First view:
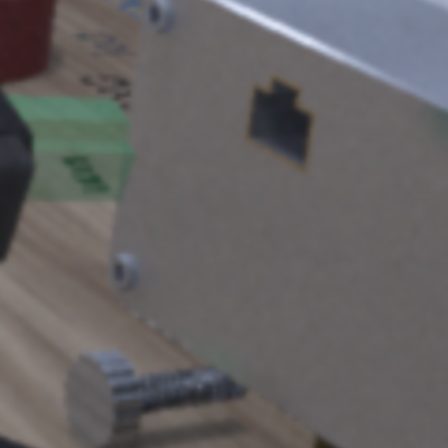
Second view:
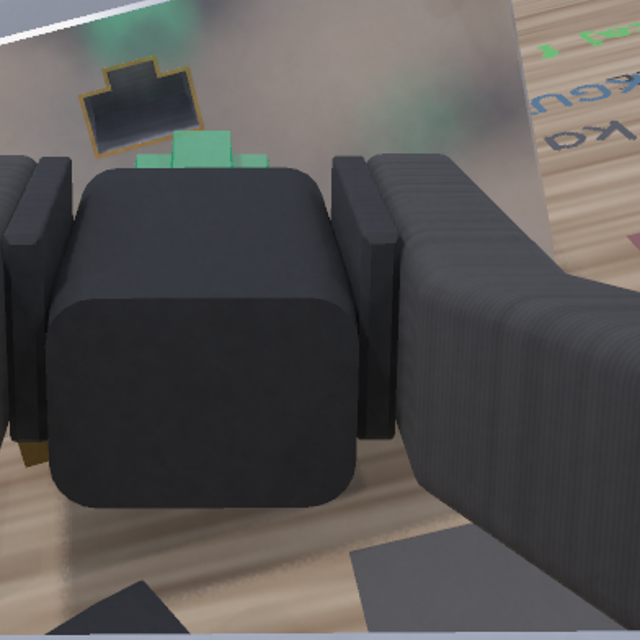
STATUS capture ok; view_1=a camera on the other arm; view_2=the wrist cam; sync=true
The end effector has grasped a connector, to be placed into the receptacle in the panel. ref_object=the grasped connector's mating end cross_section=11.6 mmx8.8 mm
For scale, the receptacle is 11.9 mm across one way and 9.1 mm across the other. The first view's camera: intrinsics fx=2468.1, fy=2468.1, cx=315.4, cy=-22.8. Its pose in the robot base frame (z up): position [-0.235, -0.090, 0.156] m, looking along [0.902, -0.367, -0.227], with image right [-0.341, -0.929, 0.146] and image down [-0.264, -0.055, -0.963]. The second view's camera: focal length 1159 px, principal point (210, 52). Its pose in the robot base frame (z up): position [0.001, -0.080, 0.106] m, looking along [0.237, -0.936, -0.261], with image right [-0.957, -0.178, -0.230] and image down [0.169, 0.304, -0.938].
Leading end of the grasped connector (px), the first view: (110, 150)
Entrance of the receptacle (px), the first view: (279, 127)
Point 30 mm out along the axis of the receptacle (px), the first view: (79, 144)
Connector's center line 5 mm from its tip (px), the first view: (72, 149)
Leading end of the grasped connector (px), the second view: (202, 188)
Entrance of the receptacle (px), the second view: (142, 112)
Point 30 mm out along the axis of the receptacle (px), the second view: (166, 209)
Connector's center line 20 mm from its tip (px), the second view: (202, 274)
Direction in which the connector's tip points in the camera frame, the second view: [-0.01, -0.20, 0.98]
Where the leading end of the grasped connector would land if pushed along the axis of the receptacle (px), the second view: (171, 102)
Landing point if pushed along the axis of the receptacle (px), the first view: (297, 134)
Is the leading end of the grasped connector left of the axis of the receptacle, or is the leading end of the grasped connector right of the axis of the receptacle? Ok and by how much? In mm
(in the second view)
3.6 mm right
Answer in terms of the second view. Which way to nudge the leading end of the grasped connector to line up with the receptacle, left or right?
Left
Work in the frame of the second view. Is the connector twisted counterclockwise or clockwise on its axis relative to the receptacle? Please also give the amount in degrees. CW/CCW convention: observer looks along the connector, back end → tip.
14 degrees clockwise
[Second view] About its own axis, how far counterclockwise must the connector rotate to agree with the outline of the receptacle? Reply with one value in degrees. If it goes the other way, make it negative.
+14
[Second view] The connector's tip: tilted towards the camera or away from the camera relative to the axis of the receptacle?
Away
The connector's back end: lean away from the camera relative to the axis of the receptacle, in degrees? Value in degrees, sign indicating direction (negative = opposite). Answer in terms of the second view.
-4
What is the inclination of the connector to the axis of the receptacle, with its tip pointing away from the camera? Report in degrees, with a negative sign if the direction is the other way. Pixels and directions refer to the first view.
-4
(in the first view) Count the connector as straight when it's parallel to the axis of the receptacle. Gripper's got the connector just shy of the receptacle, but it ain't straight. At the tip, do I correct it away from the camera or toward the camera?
Away
